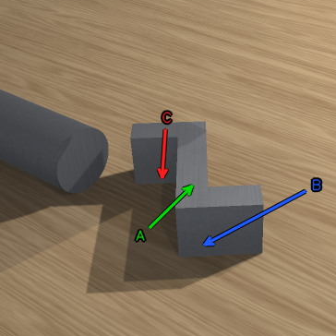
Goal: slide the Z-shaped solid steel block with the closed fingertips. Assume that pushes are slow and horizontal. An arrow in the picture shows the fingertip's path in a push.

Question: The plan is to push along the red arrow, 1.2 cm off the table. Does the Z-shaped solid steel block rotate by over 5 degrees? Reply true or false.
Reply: true
